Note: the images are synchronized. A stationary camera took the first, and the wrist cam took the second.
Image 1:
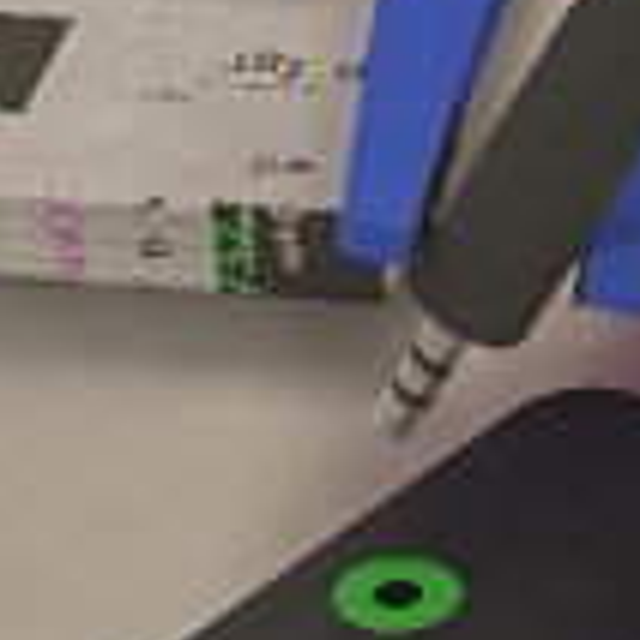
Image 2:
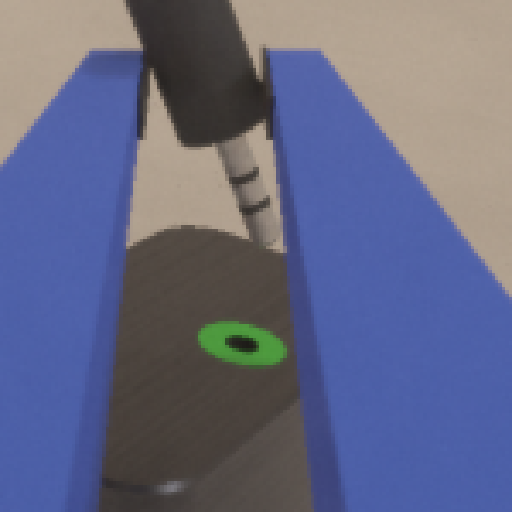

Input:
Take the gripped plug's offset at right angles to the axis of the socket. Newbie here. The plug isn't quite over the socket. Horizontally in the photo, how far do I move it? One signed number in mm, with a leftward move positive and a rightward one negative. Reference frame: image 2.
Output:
+1 mm
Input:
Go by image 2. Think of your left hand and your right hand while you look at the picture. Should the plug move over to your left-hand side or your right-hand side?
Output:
It should move over to the left-hand side.
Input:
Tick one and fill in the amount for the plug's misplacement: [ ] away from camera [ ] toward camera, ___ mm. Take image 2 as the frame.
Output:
Toward camera, 3 mm
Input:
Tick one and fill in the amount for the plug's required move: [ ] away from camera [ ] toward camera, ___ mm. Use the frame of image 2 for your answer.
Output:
Away from camera, 3 mm
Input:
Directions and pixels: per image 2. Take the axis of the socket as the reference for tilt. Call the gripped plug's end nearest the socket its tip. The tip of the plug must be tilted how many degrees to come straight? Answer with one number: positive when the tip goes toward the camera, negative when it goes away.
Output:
+4.5°
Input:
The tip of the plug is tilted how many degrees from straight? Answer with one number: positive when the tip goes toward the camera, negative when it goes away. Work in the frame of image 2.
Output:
-4.5°
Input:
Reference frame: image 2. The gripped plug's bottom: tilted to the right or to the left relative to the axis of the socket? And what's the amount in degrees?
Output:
right, 29.6 degrees
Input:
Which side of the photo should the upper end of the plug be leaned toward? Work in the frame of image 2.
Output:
The right.
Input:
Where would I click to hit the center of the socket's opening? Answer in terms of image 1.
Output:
(397, 594)
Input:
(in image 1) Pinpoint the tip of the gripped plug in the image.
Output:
(387, 430)
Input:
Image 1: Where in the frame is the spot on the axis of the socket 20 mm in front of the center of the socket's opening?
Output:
(379, 381)
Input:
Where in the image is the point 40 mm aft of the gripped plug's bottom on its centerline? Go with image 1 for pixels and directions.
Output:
(628, 47)
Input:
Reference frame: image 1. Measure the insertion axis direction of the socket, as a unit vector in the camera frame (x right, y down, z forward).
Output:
[-0.04, 0.76, 0.64]
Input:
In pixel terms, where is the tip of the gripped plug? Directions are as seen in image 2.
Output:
(268, 240)
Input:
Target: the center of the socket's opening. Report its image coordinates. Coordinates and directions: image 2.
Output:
(242, 344)
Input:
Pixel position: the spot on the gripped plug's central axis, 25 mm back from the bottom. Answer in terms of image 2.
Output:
(188, 30)
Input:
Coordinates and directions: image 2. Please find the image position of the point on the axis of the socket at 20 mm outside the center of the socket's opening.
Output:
(275, 177)
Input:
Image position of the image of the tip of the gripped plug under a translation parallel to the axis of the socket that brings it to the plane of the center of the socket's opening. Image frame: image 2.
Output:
(245, 355)
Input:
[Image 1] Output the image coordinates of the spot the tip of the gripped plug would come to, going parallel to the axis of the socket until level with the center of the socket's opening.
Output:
(399, 574)
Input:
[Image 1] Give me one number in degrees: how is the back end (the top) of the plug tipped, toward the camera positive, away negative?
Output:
+6.9°
